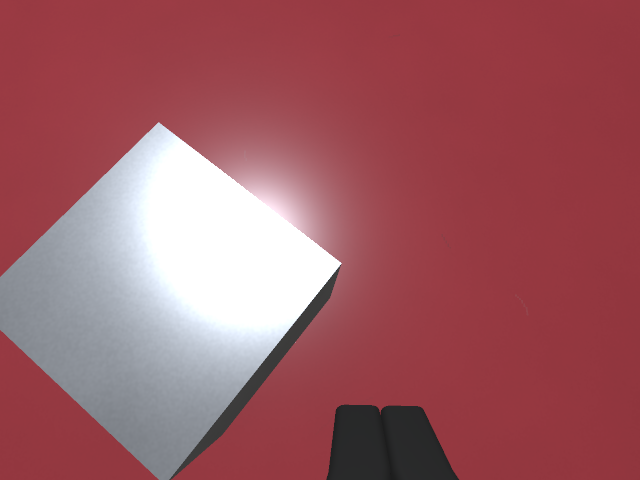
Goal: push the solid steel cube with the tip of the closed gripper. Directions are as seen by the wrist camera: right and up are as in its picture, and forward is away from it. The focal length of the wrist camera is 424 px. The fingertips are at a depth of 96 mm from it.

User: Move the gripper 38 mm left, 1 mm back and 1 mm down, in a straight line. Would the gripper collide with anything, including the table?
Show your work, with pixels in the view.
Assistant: Path of the gripper's tip: (379, 421) to (209, 426)
Height above the table: 29 mm to 29 mm
After 24 mm, a finger hits the solid steel cube at (231, 410).
Answer: Yes
